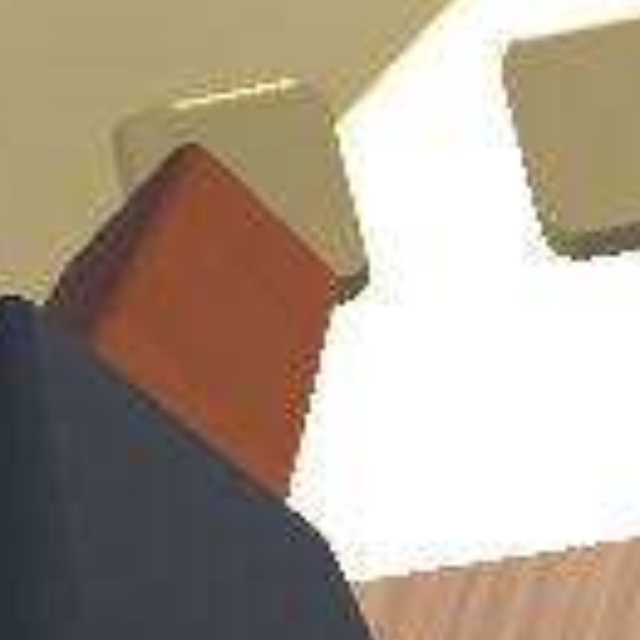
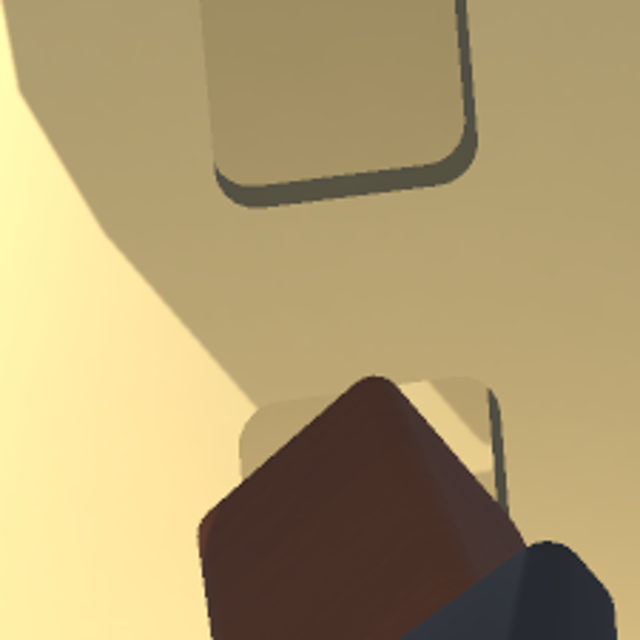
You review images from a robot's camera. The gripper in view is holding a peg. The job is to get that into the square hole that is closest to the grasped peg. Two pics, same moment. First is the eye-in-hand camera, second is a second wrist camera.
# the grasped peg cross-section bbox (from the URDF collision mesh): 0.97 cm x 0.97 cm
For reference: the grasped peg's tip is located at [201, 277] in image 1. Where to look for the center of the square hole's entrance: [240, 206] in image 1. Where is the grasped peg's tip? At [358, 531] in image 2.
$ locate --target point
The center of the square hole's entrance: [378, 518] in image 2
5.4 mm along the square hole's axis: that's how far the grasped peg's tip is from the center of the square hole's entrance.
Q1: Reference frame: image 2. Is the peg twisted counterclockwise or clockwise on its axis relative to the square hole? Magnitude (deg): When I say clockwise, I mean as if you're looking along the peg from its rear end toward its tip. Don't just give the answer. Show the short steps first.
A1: Across its tip, its midline runs from [276, 604] to [439, 459]
Matched to the square hole, that would run from [252, 548] to [462, 515]
So it's rolled about 34° counterclockwise
=> 34° counterclockwise

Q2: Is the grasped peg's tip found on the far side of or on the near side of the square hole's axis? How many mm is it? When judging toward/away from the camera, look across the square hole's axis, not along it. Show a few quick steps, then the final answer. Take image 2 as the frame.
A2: Image 2: tip at [358, 531], square hole at [378, 518]
Image 1: tip at [201, 277], square hole at [240, 206]
Let g be the gap along the axis, d the offset away from image 2's camera, and s the offset to the right in image 2
s ≈ -0.9 mm
In image 2 it looks 0.2 mm out along the axis: 0.36 g + 0.93 d + 0.01 s = 0.2
In image 1 it looks 3.5 mm out along the axis: 0.33 g - 0.63 d - 0.71 s = 3.5
Solving: g = 5.2 mm, d = -1.8 mm
=> 1.8 mm to the near side

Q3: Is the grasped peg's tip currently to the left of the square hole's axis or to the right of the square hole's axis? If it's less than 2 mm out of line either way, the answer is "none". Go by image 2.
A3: none

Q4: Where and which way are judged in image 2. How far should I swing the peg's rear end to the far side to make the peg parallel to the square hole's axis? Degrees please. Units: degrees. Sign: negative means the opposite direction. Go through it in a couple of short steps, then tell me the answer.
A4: If it were straight, the peg would be seen about 21° from end-on
It's seen about 20° from end-on
Its rear end leans 21 - 20 = 1° to the near side, so its tip points to the far side
=> 1
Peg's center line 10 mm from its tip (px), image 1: [166, 360]
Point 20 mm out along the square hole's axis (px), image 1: [189, 370]
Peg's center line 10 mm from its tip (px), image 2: [389, 626]
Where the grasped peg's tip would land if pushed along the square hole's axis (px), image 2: [345, 484]
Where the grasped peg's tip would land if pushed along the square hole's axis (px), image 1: [214, 238]

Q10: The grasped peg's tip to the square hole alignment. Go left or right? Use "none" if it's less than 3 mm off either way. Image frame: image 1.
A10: none

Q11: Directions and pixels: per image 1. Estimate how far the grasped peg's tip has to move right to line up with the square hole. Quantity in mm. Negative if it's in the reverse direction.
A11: 0.7
